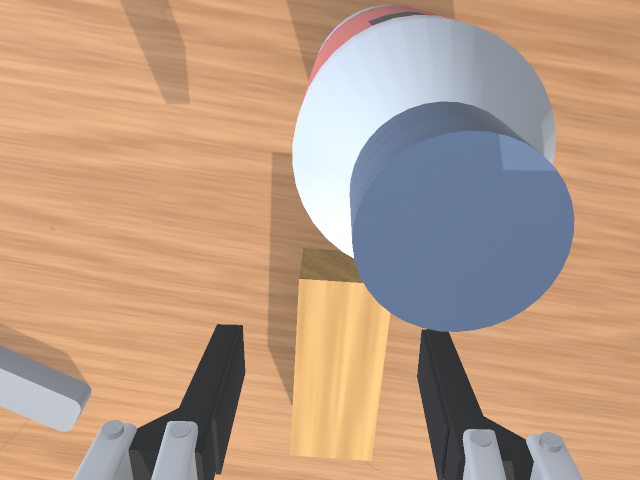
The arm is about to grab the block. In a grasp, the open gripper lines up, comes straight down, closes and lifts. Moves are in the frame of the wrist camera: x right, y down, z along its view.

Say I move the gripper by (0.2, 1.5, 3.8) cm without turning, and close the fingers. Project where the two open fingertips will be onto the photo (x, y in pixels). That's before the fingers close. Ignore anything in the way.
(264, 368) and (407, 372)

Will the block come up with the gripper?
Yes.

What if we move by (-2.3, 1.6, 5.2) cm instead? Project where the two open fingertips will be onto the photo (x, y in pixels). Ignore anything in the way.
(202, 364) and (336, 367)

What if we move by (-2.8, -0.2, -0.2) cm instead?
(149, 343) and (325, 348)

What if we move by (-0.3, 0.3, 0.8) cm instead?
(237, 354) and (404, 358)

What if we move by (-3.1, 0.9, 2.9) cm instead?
(167, 358) and (316, 362)

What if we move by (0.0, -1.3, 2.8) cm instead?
(254, 296) and (405, 299)

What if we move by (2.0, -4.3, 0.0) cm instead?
(310, 207) and (486, 210)

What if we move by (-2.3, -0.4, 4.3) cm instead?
(198, 315) and (338, 319)

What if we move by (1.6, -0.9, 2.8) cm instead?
(299, 308) and (450, 312)
